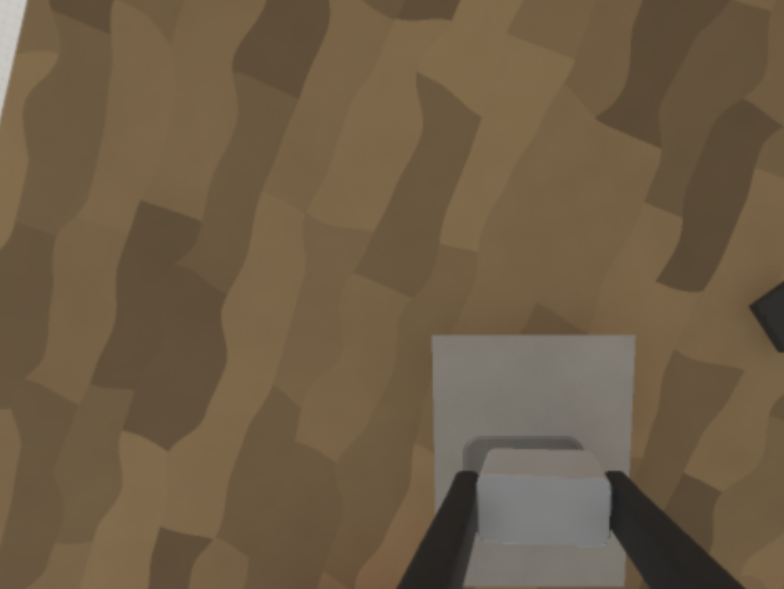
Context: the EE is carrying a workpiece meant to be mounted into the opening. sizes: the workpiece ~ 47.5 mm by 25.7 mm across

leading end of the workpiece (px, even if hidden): (540, 477)
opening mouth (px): (523, 471)
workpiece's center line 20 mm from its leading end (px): (541, 495)
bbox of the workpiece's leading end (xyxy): [487, 449, 595, 506]
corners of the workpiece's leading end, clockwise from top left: (487, 449), (595, 451), (593, 506), (487, 502)
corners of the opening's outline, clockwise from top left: (466, 440), (579, 440), (578, 502), (467, 502)
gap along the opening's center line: 7.4 mm
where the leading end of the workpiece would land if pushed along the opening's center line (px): (538, 472)
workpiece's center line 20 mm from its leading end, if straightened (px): (546, 495)
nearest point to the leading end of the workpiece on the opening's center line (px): (524, 476)

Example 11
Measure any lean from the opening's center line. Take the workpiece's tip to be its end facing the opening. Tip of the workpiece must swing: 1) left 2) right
1

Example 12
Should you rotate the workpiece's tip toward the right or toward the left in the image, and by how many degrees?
Toward the left, 5°

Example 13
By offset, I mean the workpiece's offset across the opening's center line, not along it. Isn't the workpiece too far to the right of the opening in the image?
Yes

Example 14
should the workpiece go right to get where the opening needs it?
no

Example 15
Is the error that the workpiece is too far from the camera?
Yes

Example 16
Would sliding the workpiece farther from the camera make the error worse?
Yes
